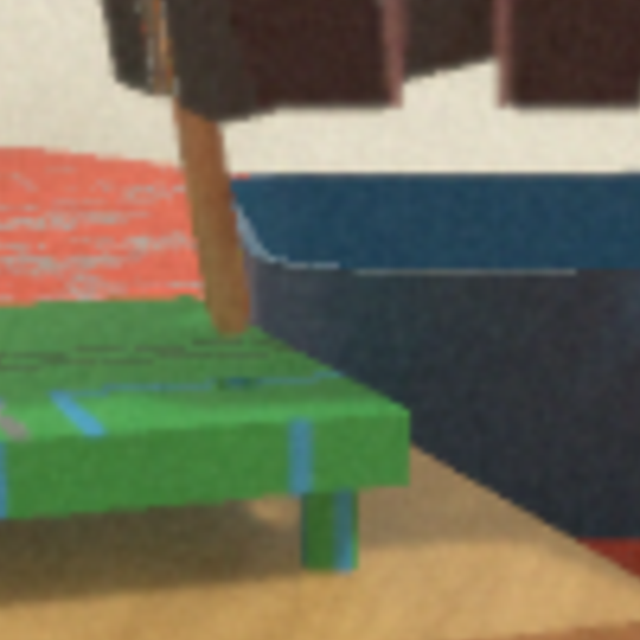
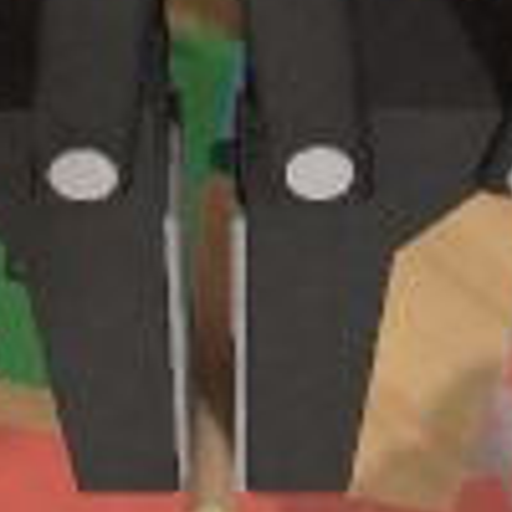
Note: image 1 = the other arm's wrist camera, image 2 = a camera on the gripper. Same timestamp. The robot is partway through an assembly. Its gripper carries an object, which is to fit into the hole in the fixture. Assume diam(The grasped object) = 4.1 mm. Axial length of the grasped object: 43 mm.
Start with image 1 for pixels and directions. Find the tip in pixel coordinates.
(232, 331)
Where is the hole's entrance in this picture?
(238, 383)
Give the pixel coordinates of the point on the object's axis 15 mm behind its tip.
(206, 176)
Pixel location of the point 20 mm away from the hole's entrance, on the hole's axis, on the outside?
(236, 166)
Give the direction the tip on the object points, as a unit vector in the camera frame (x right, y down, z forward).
[0.11, 0.92, 0.37]
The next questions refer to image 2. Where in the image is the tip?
(218, 183)
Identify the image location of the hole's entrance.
(228, 157)
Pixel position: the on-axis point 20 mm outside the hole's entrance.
(201, 257)
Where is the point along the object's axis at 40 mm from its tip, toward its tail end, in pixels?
(211, 496)
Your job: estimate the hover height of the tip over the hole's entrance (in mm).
4.8 mm
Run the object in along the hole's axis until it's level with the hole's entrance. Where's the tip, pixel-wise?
(224, 160)
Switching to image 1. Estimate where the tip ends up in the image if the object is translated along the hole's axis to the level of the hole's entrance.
(232, 382)
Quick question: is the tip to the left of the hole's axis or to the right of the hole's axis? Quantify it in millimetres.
left, 0.5 mm
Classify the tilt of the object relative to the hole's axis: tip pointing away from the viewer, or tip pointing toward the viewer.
away
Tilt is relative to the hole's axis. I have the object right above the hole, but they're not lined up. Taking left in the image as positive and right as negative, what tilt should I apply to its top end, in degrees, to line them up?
-8°
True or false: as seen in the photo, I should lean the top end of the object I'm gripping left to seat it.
False
